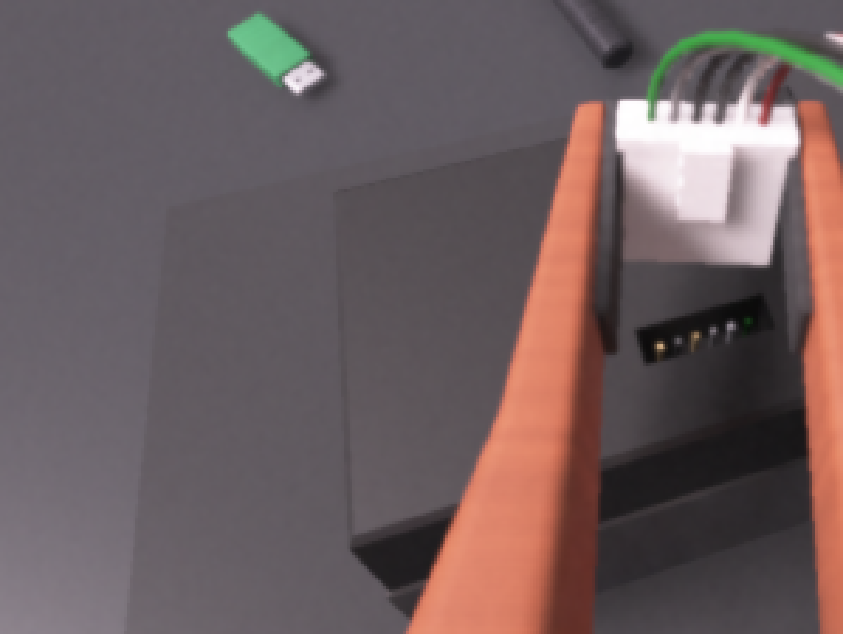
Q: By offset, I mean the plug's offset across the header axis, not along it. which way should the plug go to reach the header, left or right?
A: right
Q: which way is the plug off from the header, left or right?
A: left
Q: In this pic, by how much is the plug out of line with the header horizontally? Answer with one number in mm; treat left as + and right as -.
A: +2 mm
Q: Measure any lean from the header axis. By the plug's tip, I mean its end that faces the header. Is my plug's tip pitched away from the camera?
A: No.
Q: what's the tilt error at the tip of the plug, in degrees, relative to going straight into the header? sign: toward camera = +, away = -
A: +6.7°
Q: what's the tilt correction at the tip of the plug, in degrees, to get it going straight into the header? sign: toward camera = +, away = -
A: -6.7°
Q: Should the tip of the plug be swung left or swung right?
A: It should be swung right.
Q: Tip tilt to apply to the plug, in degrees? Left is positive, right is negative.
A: -1.8°
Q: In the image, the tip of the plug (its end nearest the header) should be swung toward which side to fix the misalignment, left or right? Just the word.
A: right
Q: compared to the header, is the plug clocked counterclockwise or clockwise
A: clockwise
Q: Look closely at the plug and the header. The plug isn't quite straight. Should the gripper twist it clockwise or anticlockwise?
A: anticlockwise
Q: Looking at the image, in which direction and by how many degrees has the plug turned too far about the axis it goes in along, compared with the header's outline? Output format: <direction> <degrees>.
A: clockwise 17.0
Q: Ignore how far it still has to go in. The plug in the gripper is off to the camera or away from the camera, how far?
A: Away from the camera, 4 mm.
